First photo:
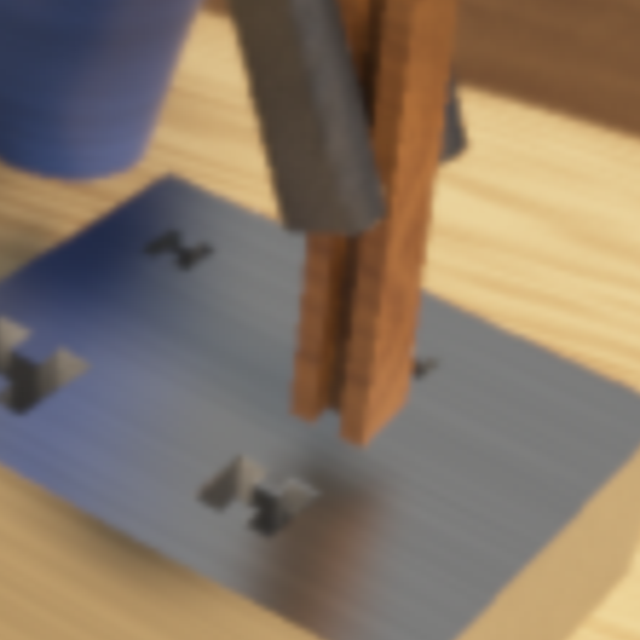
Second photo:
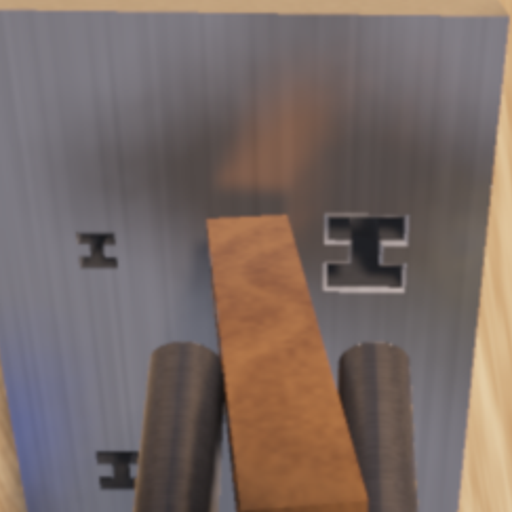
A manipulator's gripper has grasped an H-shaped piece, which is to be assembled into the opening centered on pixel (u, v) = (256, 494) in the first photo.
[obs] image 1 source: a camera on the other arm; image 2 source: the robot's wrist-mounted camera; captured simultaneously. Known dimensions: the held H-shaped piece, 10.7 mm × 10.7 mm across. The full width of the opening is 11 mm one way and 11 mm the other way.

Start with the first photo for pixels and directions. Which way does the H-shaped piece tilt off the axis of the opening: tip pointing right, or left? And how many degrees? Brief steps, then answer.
Tip at [348, 406]
50 mm back along its center line: [385, 76]
If it were straight, that would be at [415, 53]
The difference has a component of 26.2 px left
At about 8.78 px/mm, that's 26.2 / 8.78 = 3.0 mm
Its tail end leans asin(3.0 / 50) = 3° that way, so its tip points right
Answer: right, 3°
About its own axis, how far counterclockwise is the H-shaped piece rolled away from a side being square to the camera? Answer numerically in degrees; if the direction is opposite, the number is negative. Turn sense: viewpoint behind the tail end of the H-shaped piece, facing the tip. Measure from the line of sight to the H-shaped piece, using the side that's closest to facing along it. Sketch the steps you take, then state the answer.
Across its tip, its midline runs from [312, 389] to [384, 424]
Square to the camera, that would run from [305, 401] to [390, 411]
So it's rolled about 27° clockwise
Answer: -27
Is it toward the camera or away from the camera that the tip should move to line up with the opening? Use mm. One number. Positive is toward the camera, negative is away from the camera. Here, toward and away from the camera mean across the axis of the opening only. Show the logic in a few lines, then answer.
The first photo: tip at [348, 406], opening at [256, 494]
The second photo: tip at [248, 254], opening at [365, 253]
Let g be the gap along the axis, d the offset away from the first photo's camera, and s the offset to the right in the first photo
s ≈ 9.1 mm
In the first photo it looks 12.7 mm out along the axis: 0.79 g + 0.61 d - 0.01 s = 12.7
In the second photo it looks -15.9 mm across the axis (right is positive): -0.94 d - 0.33 s = -15.9
Solving: g = 5.6 mm, d = 13.7 mm
Answer: 13.7
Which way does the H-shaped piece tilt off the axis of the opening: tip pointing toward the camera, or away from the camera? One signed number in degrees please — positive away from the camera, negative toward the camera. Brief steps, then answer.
If it were straight, the H-shaped piece would be seen about 55° from end-on
It's seen about 48° from end-on
Its tail end leans 55 - 48 = 7° toward the camera, so its tip points away from the camera
Answer: 7
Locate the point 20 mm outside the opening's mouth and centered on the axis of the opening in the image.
[280, 361]
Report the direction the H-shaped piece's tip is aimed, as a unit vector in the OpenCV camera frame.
[0.07, 0.79, 0.61]
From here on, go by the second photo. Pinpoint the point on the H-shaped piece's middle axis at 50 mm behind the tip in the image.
[287, 460]
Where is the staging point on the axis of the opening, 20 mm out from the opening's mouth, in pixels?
[371, 317]
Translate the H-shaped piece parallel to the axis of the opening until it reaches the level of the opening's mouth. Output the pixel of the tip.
[250, 238]
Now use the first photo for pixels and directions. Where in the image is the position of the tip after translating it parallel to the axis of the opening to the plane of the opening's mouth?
[340, 443]
